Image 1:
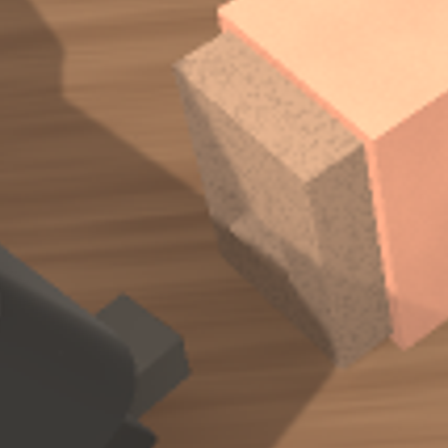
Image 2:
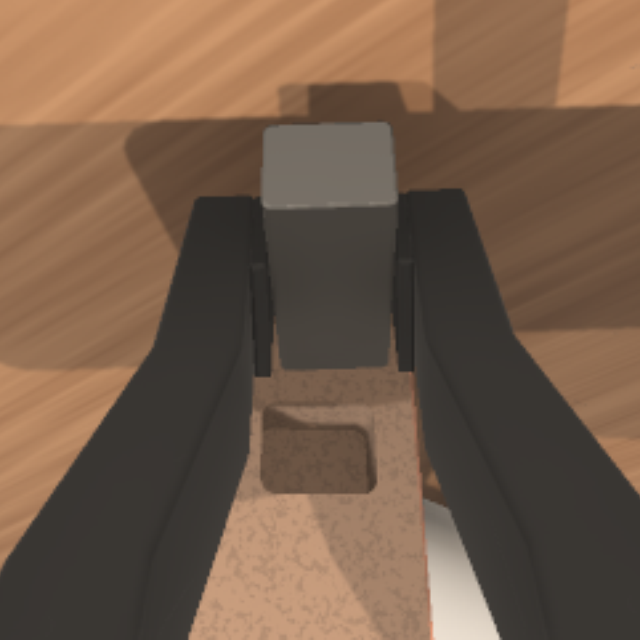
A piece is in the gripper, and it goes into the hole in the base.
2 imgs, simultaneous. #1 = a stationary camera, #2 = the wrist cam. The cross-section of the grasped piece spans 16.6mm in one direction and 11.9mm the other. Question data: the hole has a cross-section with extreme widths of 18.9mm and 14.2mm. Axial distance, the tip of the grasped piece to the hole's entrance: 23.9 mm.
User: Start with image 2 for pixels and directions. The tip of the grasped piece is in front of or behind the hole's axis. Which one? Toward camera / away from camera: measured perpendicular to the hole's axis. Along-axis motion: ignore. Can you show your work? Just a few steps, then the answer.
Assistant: Image 2: tip at x=333, y=331, hole at x=318, y=447
Image 1: tip at x=157, y=333, hole at x=254, y=234
Let g be the gap along the axis, d the offset away from image 2's camera, and s the offset to the right in image 2
s ≈ -2.1 mm
In image 2 it looks 16.0 mm out along the axis: 0.36 g + 0.93 d + 0.01 s = 16.0
In image 1 it looks 24.8 mm out along the axis: 0.95 g + 0.28 d + 0.11 s = 24.8
Solving: g = 24.0 mm, d = 7.9 mm
Answer: behind
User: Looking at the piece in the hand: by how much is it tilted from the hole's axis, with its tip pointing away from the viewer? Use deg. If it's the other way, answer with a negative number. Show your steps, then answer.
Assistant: Tip at x=333, y=331
30 mm back along its center line: x=331, y=237
If it were straight, that would be at x=357, y=230
The difference has a component of 13.0 px toward the viewer
At about 6.6 px/mm, that's 13.0 / 6.6 = 2.0 mm
Its rear end leans asin(2.0 / 30) = 4° that way, so its tip points away from the viewer
Answer: +4
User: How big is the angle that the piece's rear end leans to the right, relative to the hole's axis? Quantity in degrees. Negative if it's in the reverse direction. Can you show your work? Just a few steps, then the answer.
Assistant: Tip at x=333, y=331
30 mm back along its center line: x=331, y=237
If it were straight, that would be at x=357, y=230
The difference has a component of 23.8 px to the left
At about 7.34 px/mm, that's 23.8 / 7.34 = 3.2 mm
Its rear end leans asin(3.2 / 30) = 6° that way, so its tip points to the right
Answer: -6
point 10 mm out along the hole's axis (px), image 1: x=211, y=263
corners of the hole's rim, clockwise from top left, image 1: x=217, y=180, x=280, y=237, x=291, y=287, x=230, y=230
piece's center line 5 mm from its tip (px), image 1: x=136, y=350
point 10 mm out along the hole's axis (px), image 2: x=325, y=422
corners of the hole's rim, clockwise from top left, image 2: x=261, y=402, x=373, y=403, x=378, y=494, x=260, y=493
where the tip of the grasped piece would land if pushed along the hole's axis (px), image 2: x=318, y=395
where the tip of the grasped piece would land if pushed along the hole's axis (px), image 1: x=260, y=262
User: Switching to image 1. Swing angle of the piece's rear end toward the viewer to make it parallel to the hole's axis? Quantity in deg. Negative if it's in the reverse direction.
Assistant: -6
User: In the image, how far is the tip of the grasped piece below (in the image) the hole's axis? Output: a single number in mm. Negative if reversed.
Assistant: +4.9
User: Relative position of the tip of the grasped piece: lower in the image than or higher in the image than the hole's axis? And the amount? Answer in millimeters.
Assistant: lower, 4.9 mm
